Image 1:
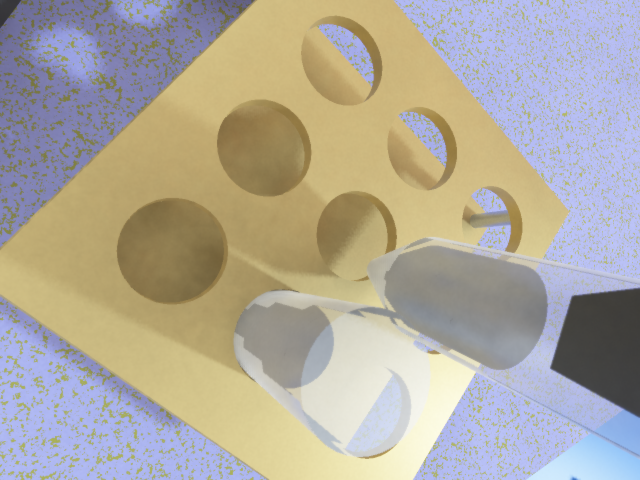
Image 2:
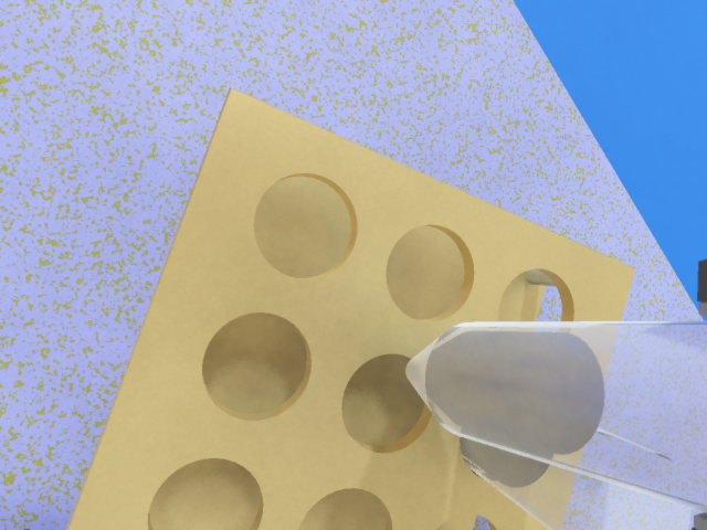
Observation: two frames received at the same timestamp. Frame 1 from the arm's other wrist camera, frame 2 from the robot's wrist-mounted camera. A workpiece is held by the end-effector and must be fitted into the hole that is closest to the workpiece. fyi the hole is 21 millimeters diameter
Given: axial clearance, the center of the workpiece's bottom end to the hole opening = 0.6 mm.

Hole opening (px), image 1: [358, 236]
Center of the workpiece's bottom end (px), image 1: [375, 269]
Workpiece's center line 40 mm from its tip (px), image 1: [517, 320]
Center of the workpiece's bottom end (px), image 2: [415, 370]
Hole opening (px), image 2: [389, 403]
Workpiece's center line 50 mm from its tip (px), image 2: [636, 403]
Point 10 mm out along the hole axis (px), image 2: [408, 418]
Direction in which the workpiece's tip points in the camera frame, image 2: [-0.44, 0.10, 0.89]
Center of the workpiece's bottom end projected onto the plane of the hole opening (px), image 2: [414, 370]
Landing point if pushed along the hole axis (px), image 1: [374, 269]
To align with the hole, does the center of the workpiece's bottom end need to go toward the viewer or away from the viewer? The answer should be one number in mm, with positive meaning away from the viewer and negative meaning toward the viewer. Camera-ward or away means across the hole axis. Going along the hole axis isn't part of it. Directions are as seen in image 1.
-4.0
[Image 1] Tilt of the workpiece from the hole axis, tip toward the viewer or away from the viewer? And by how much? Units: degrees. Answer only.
Toward, 4 degrees
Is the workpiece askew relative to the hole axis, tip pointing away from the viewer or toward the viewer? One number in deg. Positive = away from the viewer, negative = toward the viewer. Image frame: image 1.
-4
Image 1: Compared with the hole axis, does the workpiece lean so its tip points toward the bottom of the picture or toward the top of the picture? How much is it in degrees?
Up, 11 degrees
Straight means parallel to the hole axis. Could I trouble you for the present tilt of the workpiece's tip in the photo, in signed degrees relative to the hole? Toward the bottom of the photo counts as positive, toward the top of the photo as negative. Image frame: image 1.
-11°
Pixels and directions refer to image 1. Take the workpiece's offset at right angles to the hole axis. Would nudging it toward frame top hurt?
No
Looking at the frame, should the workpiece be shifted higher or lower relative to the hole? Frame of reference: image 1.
Higher
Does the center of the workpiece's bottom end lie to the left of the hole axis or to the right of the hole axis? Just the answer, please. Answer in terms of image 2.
Right
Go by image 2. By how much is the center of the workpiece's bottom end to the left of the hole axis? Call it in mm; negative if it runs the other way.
-5.8
